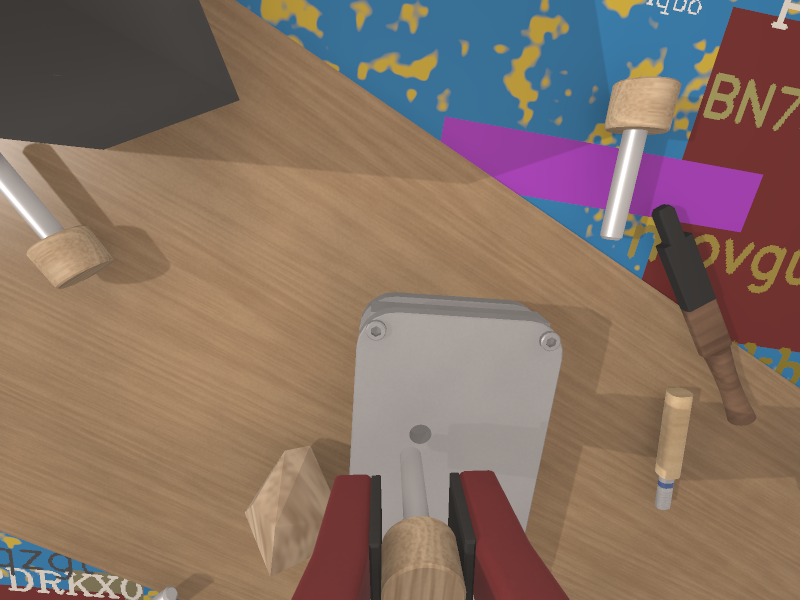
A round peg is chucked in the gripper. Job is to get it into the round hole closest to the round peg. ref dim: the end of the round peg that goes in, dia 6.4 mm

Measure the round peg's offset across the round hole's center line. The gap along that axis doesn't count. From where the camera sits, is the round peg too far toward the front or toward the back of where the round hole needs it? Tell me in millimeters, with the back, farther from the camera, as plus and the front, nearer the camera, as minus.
+1.5 mm
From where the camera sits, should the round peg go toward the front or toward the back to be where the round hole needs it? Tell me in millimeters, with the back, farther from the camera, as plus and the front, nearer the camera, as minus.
-1.5 mm
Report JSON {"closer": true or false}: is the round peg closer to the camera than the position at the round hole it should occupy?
{"closer": false}
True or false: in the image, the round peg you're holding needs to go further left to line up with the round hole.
False
